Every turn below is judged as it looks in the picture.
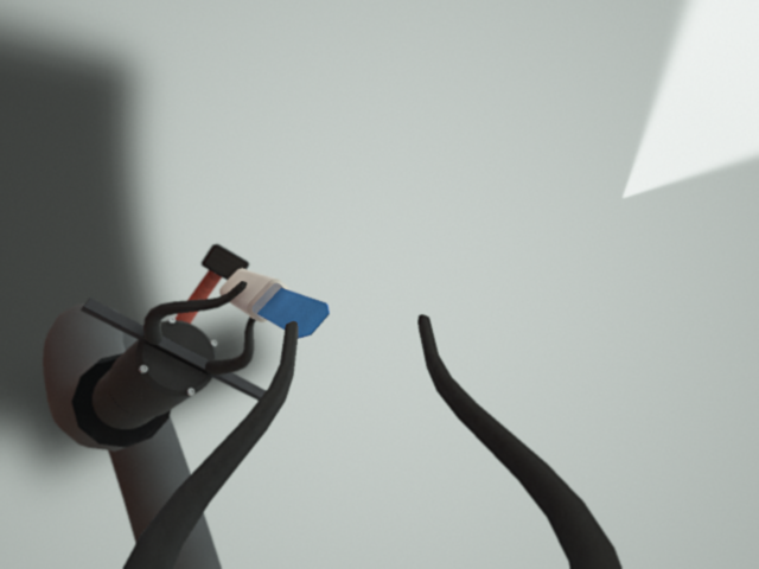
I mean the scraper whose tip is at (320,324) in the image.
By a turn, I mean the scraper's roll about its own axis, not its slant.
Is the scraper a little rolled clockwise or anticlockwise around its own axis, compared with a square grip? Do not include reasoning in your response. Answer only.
Clockwise
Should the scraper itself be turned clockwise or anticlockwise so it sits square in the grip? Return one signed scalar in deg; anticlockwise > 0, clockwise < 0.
10
